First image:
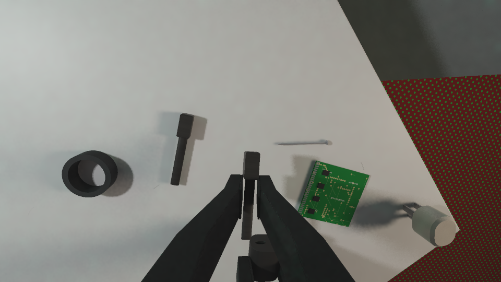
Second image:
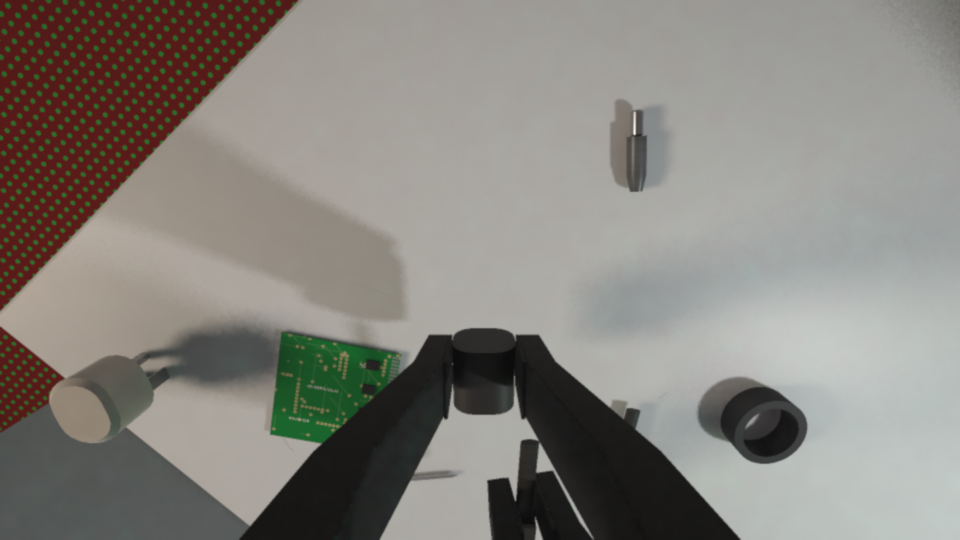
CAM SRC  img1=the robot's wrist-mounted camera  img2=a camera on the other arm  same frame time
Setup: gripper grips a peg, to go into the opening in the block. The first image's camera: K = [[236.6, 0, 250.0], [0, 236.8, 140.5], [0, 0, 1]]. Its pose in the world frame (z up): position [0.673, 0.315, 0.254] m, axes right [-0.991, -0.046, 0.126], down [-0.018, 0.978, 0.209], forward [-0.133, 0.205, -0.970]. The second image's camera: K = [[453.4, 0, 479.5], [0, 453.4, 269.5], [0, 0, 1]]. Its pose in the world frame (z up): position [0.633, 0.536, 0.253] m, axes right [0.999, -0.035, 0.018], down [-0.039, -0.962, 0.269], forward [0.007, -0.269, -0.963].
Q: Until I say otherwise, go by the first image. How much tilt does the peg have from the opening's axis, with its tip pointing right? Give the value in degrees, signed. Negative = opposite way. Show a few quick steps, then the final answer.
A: Tip at x=246, y=239
50 mm back along its center line: x=250, y=171
If it were straight, that would be at x=251, y=174
The difference has a component of 1.6 px left
At about 1.39 px/mm, that's 1.6 / 1.39 = 1.2 mm
Its rear end leans asin(1.2 / 50) = 1° that way, so its tip points right
Answer: 1
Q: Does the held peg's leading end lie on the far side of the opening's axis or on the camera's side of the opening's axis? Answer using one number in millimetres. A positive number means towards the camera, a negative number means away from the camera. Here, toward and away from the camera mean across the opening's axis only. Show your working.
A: The first image: tip at x=246, y=239, opening at x=260, y=242
The second image: tip at x=529, y=442, opening at x=493, y=399
Let g be the gap along the axis, d the offset away from the first image's camera, and s the offset to the right in the first image
s ≈ -11.3 mm
In the first image it looks 1.0 mm out along the axis: 0.83 g + 0.56 d + 0.02 s = 1.0
In the second image it looks 16.1 mm out along the axis: 0.85 g - 0.52 d + 0.13 s = 16.1
Solving: g = 11.5 mm, d = -14.9 mm
Answer: 14.9
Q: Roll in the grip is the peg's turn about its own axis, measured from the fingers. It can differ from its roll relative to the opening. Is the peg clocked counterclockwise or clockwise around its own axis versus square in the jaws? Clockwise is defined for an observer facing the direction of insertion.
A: counterclockwise
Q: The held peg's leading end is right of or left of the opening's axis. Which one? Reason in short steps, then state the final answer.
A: Tip at x=246, y=239, opening at x=260, y=242
Gap along the axis ≈ 11.5 mm
Pushed straight in, it lands at x=245, y=252
Its miss has a component of 14.6 px left
Scale that way ≈ 1.29 px/mm
Offset = 14.6 / 1.29 = 11.3 mm
Answer: left
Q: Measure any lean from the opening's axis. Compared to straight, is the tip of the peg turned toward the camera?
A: Yes
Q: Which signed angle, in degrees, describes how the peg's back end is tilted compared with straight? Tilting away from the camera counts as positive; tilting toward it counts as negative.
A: +11°
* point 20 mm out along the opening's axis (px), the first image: x=262, y=219
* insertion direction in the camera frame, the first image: [-0.08, 0.98, 0.19]
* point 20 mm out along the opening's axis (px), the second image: x=492, y=440
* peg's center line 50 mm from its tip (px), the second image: x=522, y=522
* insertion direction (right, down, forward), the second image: [0.00, -0.96, -0.28]
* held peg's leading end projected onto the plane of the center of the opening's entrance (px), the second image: x=530, y=416
